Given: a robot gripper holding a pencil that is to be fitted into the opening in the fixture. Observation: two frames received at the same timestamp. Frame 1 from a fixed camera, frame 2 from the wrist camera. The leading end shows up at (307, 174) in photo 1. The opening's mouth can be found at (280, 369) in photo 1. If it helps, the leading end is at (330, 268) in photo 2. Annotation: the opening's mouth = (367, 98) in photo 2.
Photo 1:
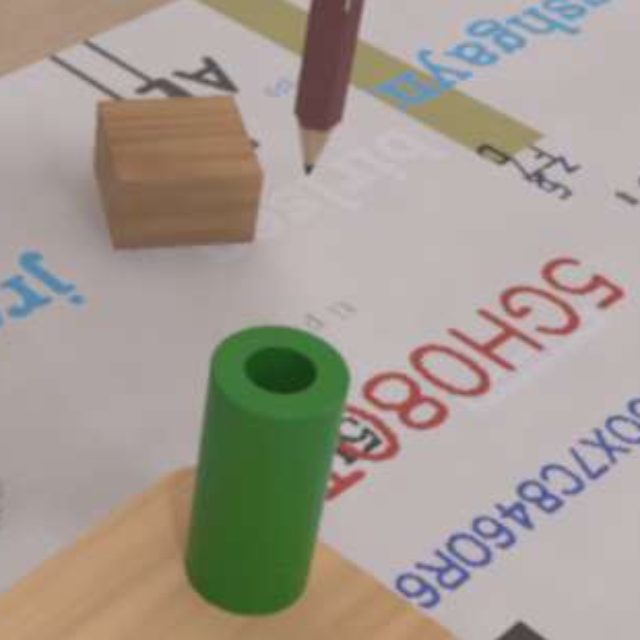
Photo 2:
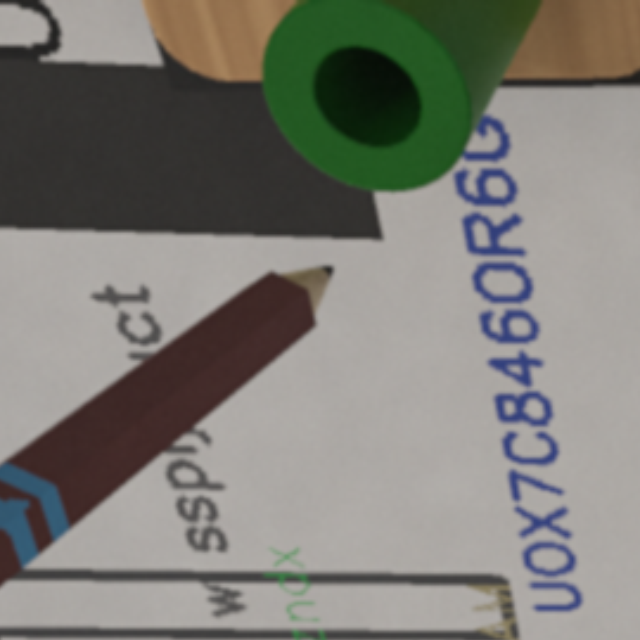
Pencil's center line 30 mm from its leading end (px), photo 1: (332, 32)
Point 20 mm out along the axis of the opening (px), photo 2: (324, 163)
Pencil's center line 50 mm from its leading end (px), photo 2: (96, 448)
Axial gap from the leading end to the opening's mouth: 0.038 m
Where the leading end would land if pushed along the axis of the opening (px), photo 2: (410, 133)
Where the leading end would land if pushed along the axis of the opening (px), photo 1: (278, 346)
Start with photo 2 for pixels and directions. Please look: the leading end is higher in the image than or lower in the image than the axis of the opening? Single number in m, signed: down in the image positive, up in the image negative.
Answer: 0.005
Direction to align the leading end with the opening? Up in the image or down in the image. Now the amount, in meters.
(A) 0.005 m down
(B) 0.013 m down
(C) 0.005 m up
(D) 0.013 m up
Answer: C
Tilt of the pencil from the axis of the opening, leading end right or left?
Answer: Right
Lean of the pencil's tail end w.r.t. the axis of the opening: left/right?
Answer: Left
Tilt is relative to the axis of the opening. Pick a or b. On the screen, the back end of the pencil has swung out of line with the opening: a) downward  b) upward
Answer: b
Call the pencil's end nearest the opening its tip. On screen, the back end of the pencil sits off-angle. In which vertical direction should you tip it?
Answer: Down
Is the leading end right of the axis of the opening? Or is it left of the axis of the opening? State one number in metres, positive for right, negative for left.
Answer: 0.004
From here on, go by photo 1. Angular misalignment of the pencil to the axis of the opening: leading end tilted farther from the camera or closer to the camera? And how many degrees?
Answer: Farther, 10 deg
